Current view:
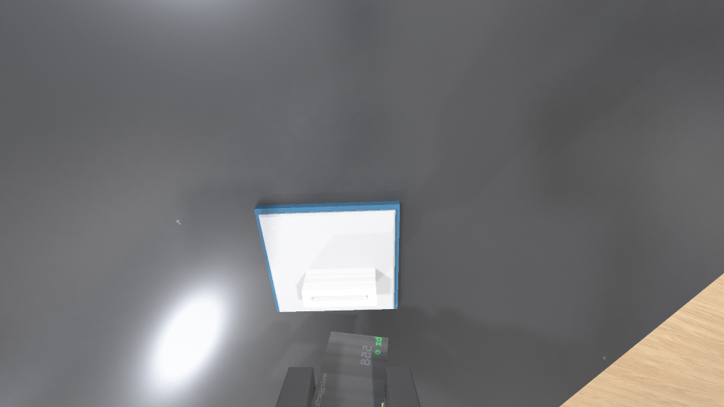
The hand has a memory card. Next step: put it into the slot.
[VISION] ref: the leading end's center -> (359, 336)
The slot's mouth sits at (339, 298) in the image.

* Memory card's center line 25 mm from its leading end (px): (349, 394)
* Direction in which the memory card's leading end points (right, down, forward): [0.13, -0.46, 0.88]
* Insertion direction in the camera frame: [0.00, -0.48, 0.88]
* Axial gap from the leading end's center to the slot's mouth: 11.4 mm
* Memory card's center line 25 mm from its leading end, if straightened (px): (359, 396)
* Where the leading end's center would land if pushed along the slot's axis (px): (359, 314)

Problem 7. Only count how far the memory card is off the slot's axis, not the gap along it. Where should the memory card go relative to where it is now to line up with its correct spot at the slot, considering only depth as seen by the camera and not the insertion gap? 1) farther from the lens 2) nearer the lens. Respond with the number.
2

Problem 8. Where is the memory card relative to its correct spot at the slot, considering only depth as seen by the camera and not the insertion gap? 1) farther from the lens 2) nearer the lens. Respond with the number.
1

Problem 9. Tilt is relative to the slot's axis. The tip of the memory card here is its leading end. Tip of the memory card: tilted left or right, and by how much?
Right by 8°

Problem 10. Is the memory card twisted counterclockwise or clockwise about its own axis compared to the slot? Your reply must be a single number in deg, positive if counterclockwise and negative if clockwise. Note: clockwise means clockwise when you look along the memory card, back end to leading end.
-2
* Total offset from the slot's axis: 13.2 mm
